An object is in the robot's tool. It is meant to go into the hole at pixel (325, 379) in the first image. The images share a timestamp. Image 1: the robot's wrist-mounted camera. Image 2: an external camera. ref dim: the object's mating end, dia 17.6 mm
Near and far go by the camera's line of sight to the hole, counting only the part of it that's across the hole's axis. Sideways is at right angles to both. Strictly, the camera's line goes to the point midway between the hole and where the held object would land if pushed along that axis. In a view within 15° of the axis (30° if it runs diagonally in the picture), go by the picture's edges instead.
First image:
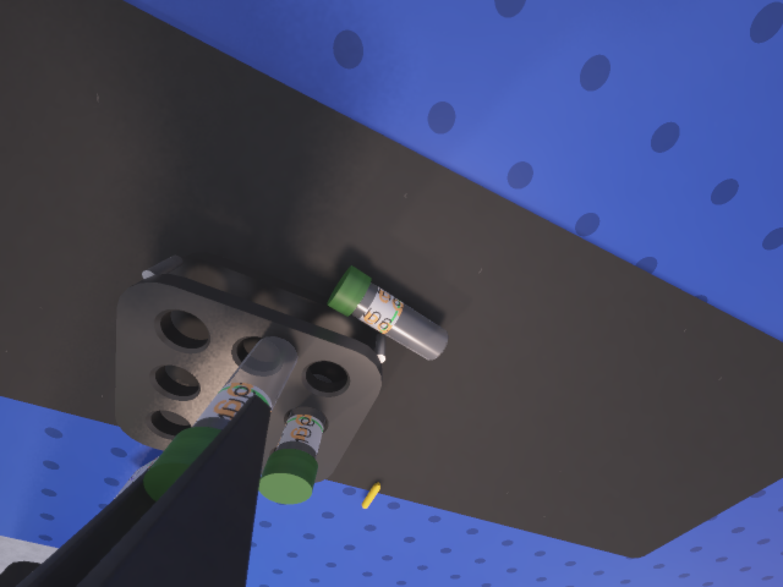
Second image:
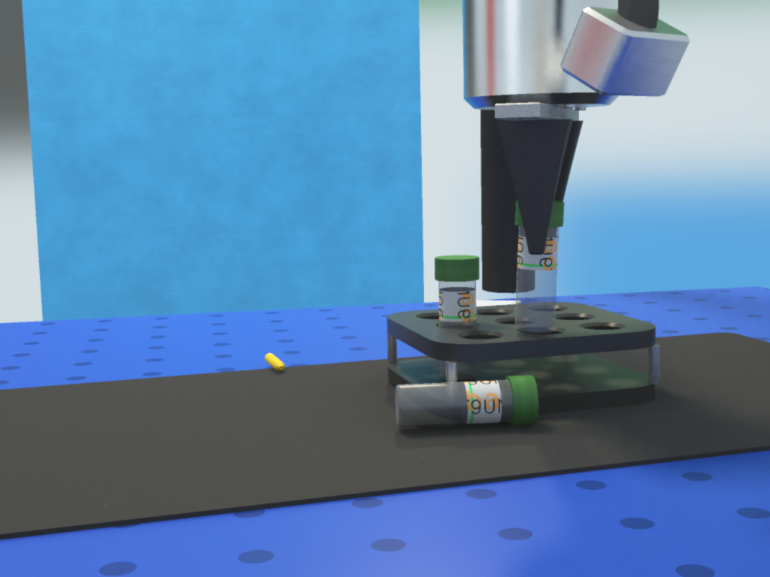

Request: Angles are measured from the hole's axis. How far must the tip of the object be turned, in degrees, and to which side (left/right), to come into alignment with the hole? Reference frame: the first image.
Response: 2 degrees, left
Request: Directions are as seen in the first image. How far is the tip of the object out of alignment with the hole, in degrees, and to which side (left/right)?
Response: 2 degrees, right
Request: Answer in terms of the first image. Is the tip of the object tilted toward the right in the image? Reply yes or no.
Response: yes
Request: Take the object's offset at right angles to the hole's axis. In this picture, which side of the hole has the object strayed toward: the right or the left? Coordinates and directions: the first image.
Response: It has strayed toward the left.
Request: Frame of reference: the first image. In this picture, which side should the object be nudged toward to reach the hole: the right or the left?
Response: It should be nudged toward the right.
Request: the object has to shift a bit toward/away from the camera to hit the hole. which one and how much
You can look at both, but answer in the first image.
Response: away, 6.6 mm
